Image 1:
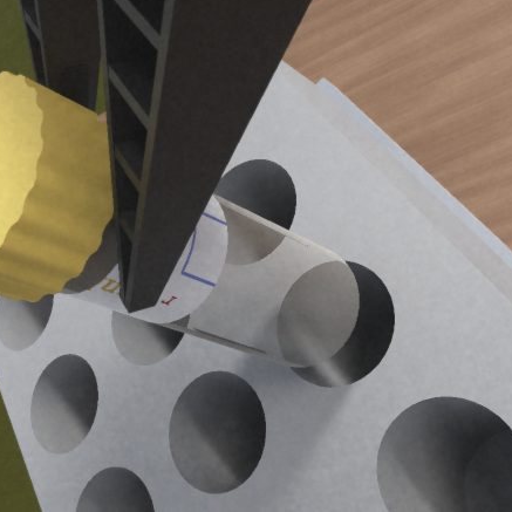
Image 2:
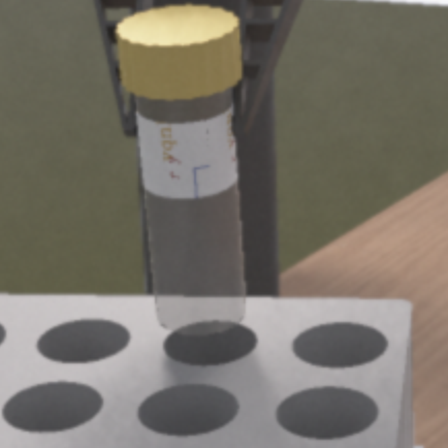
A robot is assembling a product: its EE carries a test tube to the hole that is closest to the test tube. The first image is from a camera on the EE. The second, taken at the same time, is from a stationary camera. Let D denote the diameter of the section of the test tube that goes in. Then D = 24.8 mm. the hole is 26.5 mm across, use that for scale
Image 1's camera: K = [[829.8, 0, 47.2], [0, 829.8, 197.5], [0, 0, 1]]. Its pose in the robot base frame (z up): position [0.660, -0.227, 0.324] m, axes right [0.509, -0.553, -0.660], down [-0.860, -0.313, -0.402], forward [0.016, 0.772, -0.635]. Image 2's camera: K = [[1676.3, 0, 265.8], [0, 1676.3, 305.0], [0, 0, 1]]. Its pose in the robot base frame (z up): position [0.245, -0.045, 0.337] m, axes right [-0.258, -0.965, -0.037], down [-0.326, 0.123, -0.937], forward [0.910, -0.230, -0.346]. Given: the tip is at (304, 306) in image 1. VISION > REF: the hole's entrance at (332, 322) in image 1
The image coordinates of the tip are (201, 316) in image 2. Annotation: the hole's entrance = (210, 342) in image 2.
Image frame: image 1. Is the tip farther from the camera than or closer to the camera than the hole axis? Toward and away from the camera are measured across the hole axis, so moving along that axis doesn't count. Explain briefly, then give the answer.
Image 1: tip at (304, 306), hole at (332, 322)
Image 2: tip at (201, 316), hole at (210, 342)
Let g be the gap along the axis, d the offset away from image 1's camera, and s the offset downward in image 1
s ≈ -0.7 mm
In image 1 it looks 6.0 mm out along the axis: 0.54 g + 0.84 d = 6.0
In image 2 it looks 7.5 mm out along the axis: 0.88 g - 0.12 d - 0.46 s = 7.5
Solving: g = 8.4 mm, d = 1.7 mm
Answer: farther
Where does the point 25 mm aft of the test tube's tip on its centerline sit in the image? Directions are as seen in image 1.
(228, 275)
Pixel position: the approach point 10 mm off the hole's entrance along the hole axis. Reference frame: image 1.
(305, 311)
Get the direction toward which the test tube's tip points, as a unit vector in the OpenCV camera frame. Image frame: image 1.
[0.75, 0.30, 0.59]
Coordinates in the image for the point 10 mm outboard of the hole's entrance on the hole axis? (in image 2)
(207, 310)
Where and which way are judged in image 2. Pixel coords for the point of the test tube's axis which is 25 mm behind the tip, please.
(194, 234)
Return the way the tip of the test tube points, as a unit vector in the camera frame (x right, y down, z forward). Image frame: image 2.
[0.05, 0.88, 0.47]
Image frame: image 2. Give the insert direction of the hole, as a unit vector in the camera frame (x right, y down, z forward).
[0.05, 0.89, 0.46]
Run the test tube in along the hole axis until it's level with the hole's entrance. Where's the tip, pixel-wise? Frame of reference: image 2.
(203, 342)
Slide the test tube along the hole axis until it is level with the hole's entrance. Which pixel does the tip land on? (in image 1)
(327, 316)
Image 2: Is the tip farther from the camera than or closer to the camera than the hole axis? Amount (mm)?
0.2 mm farther
